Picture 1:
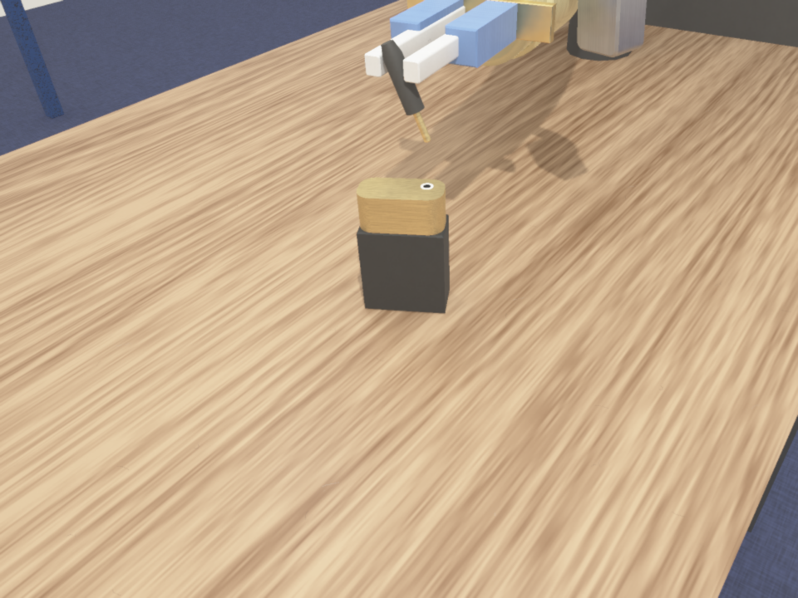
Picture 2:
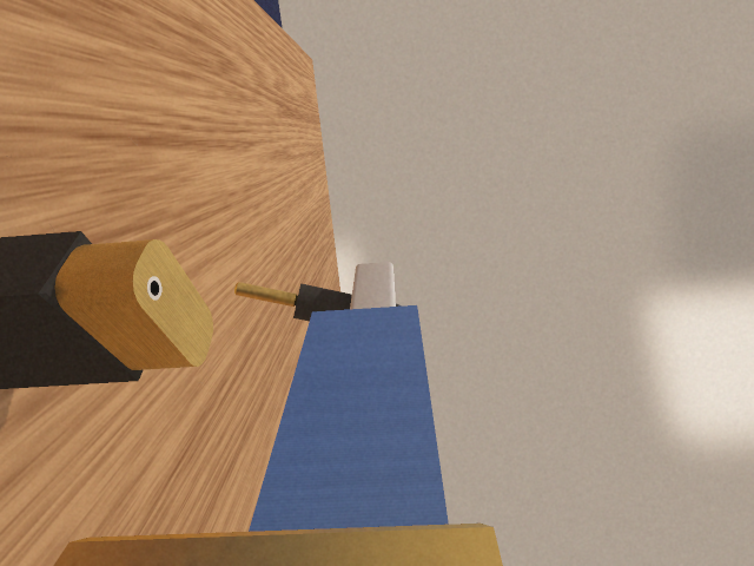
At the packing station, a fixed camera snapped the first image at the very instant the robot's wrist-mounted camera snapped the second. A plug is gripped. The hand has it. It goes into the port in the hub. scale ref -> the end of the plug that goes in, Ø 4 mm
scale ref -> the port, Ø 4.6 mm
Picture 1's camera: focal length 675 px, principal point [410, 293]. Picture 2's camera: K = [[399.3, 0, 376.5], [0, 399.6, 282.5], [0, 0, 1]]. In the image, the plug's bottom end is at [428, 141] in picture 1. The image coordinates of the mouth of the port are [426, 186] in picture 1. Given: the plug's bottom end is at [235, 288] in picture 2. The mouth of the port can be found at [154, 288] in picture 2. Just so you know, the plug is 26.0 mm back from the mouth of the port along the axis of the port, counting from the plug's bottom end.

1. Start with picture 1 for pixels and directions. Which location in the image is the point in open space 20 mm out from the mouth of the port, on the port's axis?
[425, 153]
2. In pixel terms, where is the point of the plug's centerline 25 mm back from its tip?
[410, 98]
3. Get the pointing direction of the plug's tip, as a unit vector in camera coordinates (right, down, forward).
[0.39, 0.80, 0.47]
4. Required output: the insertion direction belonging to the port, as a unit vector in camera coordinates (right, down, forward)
[0.05, 0.79, 0.61]
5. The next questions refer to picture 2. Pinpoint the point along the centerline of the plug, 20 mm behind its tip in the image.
[303, 302]
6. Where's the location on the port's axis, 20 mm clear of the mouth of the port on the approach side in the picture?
[219, 283]
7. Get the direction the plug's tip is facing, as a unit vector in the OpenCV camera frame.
[-0.96, -0.21, -0.18]
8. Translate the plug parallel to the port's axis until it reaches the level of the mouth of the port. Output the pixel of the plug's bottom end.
[149, 294]
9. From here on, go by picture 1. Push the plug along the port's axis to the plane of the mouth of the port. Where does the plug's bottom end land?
[429, 183]
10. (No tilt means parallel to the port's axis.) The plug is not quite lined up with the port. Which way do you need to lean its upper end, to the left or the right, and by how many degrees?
To the right, 20°
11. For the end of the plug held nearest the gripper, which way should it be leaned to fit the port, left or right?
right
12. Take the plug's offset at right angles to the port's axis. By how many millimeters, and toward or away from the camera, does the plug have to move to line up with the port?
2.9 mm toward the camera.
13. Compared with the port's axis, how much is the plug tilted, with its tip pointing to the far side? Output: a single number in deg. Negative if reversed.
-7
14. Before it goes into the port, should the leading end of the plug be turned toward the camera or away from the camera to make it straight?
away
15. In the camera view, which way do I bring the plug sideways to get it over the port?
To the left
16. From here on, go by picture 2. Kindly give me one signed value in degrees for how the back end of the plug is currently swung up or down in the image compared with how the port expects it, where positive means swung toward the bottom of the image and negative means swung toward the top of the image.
+16°
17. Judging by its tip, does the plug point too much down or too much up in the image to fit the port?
up
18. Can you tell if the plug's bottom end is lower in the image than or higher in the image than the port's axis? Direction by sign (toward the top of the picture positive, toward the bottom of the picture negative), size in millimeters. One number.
-1.6
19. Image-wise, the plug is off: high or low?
Low
